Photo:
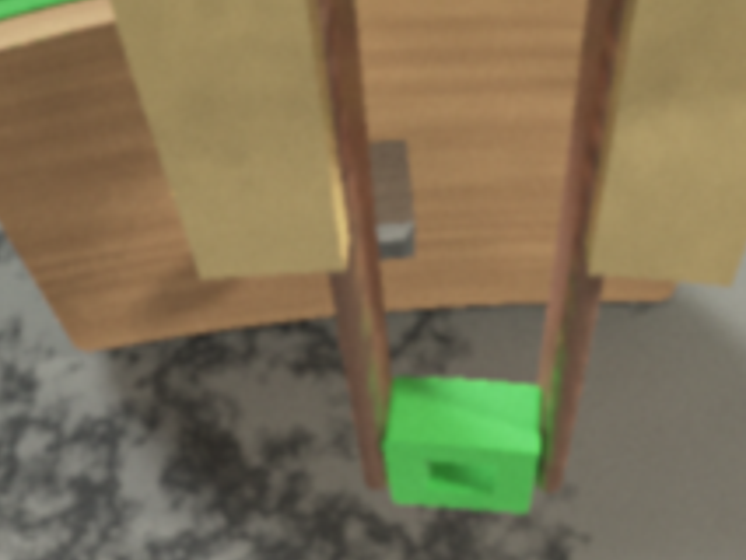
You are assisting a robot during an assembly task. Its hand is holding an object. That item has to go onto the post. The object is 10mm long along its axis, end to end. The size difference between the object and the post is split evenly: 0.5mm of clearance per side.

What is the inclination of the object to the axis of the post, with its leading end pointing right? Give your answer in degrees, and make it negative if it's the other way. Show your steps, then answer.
Leading end at x=466, y=415
10 mm back along its center line: x=460, y=477
If it were straight, that would be at x=474, y=477
The difference has a component of 13.7 px left
At about 7.25 px/mm, that's 13.7 / 7.25 = 1.9 mm
Its rear end leans asin(1.9 / 10) = 11° that way, so its leading end points right
Answer: +11
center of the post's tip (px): x=388, y=250
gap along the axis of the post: 32.2 mm
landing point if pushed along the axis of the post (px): x=445, y=245
